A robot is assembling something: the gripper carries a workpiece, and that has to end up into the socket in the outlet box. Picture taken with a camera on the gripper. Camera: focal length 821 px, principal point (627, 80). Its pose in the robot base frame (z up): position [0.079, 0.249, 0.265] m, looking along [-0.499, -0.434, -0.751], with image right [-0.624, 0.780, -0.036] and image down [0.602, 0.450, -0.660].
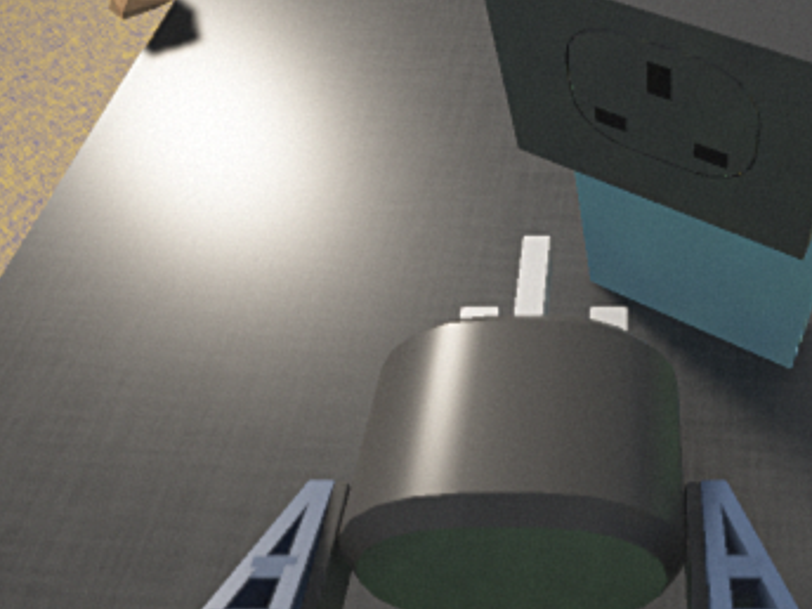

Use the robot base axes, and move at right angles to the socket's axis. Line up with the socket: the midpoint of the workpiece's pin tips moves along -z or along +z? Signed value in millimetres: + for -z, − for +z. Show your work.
Move right ≈ 2.2 mm, along [-0.20, 0.92, -0.34]
Move farther from the camera ≈ -2.5 mm, along [0.07, -0.33, -0.94]
z: 2.2 × -0.34 + -2.5 × -0.94 = 1.6 mm
=> -1.6
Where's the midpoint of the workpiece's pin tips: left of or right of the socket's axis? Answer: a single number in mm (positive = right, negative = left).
-2.2
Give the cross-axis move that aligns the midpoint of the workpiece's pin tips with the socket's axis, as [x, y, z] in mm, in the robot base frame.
[-0.6, 2.8, 1.6]
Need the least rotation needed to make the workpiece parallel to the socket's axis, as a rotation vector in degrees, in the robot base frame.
[-2, 9, -26]
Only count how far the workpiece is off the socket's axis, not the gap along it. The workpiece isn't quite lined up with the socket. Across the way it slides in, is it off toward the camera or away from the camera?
away
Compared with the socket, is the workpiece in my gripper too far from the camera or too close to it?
It's too far from the camera.
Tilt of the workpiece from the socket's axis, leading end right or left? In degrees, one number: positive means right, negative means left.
-21
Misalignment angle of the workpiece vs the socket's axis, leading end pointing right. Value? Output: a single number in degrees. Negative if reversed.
-21
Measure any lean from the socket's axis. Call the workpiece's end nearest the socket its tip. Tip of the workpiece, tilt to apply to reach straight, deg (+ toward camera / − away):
18°
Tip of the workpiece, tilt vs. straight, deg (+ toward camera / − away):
-18°
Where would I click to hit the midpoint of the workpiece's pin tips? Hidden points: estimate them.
(541, 278)
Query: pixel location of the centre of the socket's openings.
(659, 107)
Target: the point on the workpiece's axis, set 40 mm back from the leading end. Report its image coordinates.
(516, 536)
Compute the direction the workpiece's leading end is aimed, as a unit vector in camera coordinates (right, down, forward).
[0.00, -0.64, 0.77]
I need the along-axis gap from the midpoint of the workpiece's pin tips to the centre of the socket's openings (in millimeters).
40.3 mm
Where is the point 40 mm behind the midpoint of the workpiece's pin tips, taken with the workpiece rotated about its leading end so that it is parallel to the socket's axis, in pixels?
(395, 518)
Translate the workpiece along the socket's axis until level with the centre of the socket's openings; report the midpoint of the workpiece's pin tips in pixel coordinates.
(645, 107)
